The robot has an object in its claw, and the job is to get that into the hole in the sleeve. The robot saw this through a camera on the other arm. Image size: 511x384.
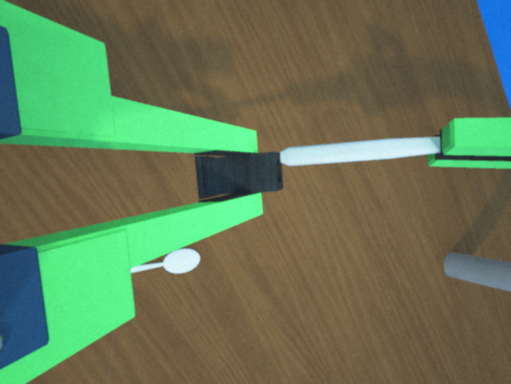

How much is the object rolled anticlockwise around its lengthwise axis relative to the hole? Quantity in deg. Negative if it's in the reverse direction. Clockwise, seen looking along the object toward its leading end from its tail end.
-16
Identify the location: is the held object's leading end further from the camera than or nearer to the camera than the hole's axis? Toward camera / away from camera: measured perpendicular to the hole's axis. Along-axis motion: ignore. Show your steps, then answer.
Leading end at [280, 157], hole at [278, 171]
Gap along the axis ≈ 0.4 mm
Pushed straight in, it lands at [279, 157]
Its miss has a component of 2.2 px further from the camera
Scale that way ≈ 0.47 px/mm
Offset = 2.2 / 0.47 = 4.7 mm
Answer: Further
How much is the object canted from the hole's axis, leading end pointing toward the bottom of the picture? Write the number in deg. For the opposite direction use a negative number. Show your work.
Leading end at [280, 157]
50 mm back along its center line: [390, 148]
If it were straight, that would be at [394, 146]
The difference has a component of 1.5 px toward the bottom of the picture
At about 2.29 px/mm, that's 1.5 / 2.29 = 0.7 mm
Its tail end leans asin(0.7 / 50) = 1° that way, so its leading end points toward the top of the picture
Answer: -1
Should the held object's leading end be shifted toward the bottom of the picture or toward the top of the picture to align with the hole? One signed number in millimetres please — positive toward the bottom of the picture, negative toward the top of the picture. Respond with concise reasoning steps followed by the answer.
Leading end at [280, 157], hole at [278, 171]
Gap along the axis ≈ 0.4 mm
Pushed straight in, it lands at [279, 157]
Its miss has a component of 13.7 px toward the top of the picture
Scale that way ≈ 2.1 px/mm
Offset = 13.7 / 2.1 = 6.5 mm
Answer: +6.5
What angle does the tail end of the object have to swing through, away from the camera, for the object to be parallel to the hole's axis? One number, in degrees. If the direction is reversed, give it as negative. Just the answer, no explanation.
-7
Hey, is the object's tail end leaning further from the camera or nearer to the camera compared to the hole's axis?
Further
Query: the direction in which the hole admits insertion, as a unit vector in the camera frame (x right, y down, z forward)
[-0.95, 0.06, 0.30]
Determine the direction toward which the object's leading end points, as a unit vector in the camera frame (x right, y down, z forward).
[-0.98, 0.06, 0.18]
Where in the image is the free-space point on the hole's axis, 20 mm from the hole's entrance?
[322, 167]
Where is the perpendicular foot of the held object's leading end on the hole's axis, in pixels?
[279, 171]
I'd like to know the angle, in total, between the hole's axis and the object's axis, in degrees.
7
